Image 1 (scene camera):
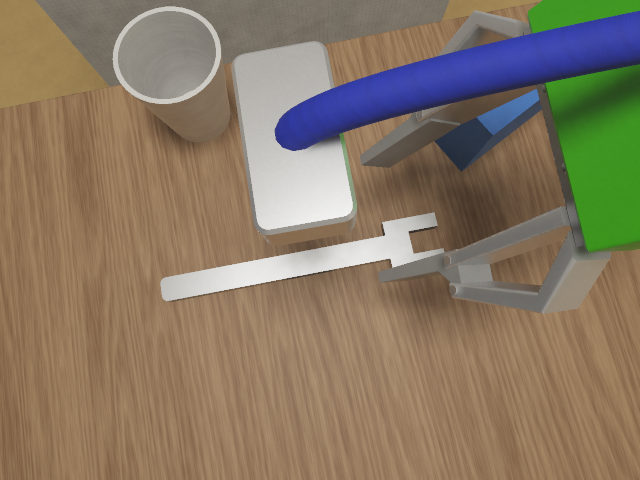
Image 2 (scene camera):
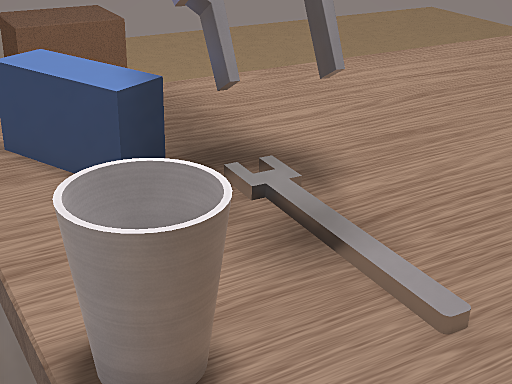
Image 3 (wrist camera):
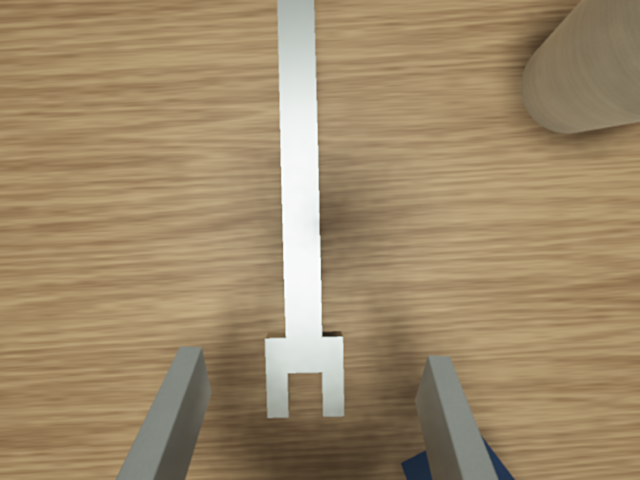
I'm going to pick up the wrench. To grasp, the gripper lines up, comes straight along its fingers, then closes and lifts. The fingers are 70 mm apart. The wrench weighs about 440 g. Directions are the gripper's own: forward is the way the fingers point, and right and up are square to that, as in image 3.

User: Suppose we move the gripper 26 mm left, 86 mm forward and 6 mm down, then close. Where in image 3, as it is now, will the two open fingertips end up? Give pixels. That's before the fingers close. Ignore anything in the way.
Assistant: [205, 241] and [336, 246]

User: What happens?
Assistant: It's held firmly, and lifts cleanly.

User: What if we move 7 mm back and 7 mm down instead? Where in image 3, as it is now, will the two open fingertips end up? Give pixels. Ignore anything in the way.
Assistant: [203, 405] and [421, 413]

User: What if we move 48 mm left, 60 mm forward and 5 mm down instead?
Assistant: [142, 268] and [290, 273]

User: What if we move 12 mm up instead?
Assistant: [201, 345] and [428, 353]

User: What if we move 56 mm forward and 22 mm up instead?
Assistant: [236, 226] and [402, 232]

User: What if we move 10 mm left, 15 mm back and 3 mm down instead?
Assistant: [160, 419] and [396, 428]

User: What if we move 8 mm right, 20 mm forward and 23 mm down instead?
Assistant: [247, 368] and [420, 375]

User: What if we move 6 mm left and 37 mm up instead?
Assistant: [166, 281] and [423, 291]
